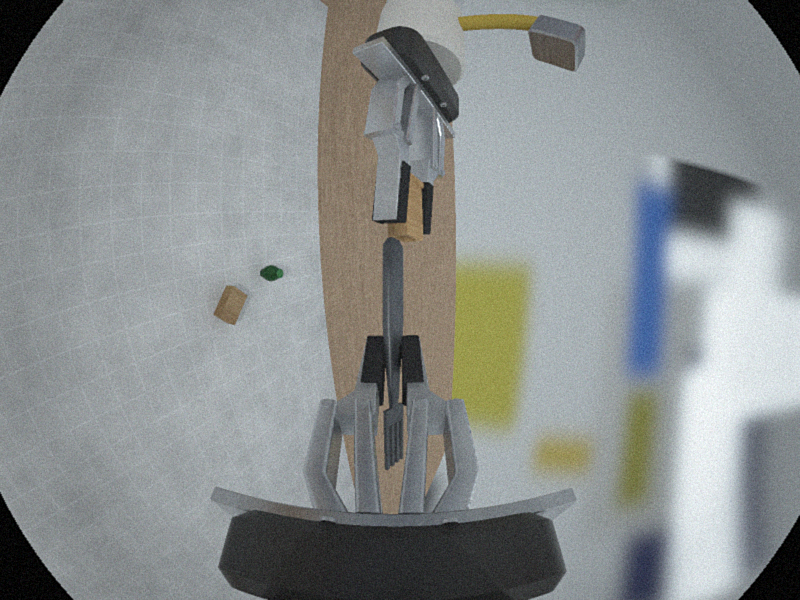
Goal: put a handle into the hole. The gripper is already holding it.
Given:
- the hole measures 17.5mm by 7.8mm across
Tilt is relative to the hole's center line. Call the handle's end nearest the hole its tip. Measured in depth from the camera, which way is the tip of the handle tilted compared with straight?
Away from the camera
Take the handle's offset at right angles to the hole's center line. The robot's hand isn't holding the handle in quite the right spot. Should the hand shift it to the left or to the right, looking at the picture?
It should shift it to the right.
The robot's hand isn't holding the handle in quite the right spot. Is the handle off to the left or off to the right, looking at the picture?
It's off to the left.
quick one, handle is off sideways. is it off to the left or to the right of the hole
to the left
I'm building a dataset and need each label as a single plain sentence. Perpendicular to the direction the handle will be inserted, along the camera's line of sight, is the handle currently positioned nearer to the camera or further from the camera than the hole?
It is positioned nearer to the camera.
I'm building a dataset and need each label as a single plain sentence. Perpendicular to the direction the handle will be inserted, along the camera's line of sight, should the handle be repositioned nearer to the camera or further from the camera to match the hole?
It should be repositioned further from the camera.
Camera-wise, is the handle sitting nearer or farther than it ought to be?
nearer
